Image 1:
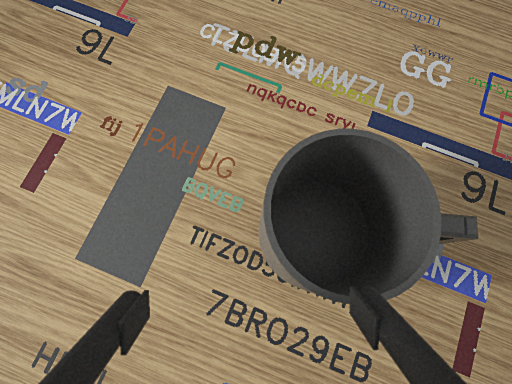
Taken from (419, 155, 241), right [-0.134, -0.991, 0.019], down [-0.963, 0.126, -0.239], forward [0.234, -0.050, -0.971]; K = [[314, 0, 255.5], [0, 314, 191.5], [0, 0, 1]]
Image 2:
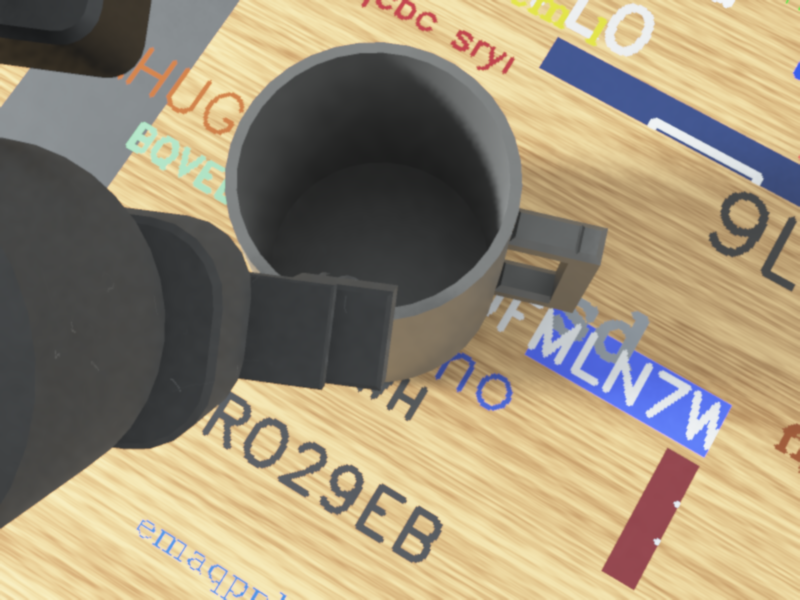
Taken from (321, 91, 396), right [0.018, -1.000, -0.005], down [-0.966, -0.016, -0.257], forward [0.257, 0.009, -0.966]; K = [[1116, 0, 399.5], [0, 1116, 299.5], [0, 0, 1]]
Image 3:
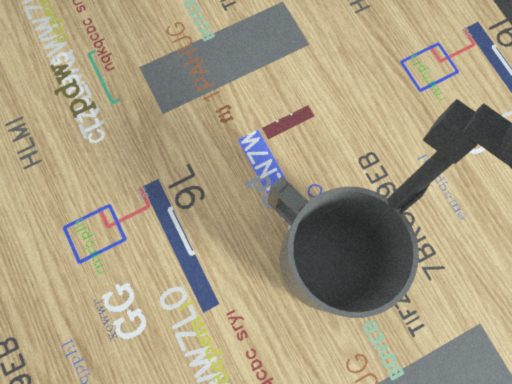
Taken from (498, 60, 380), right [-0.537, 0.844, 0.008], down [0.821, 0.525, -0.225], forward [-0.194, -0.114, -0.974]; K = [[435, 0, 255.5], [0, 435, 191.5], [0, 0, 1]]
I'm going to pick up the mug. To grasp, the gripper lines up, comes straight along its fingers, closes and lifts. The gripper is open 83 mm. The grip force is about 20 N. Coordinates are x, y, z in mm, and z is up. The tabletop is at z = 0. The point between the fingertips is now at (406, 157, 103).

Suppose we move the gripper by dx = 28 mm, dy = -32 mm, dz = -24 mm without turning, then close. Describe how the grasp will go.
It's held firmly, and lifts cleanly.

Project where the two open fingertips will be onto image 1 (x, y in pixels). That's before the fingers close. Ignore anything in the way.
(223, 233) and (383, 231)

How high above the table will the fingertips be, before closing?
79 mm
